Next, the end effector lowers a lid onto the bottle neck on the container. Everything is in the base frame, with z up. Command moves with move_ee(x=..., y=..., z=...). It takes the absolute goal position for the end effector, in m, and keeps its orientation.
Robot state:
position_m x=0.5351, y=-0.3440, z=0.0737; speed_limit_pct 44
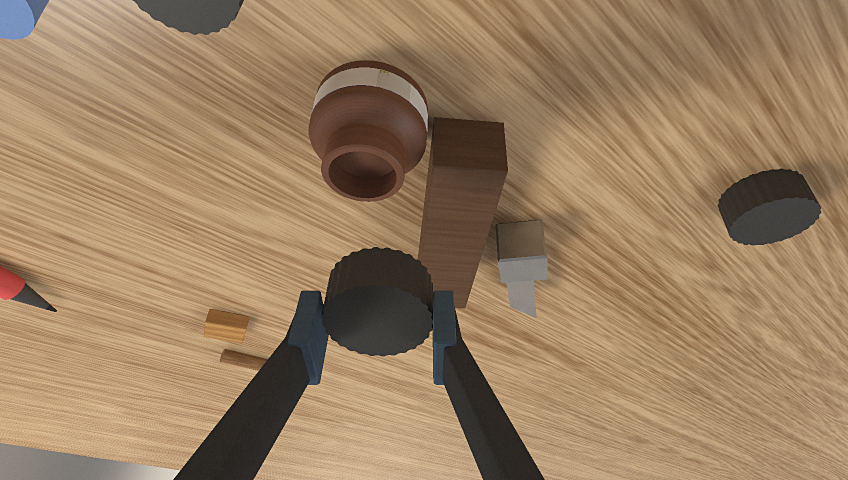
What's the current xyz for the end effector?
x=0.5351, y=-0.3440, z=0.0737
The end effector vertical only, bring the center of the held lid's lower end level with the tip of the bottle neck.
move_ee(x=0.5351, y=-0.3440, z=0.0424)
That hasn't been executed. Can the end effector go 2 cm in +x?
move_ee(x=0.5551, y=-0.3440, z=0.0737)
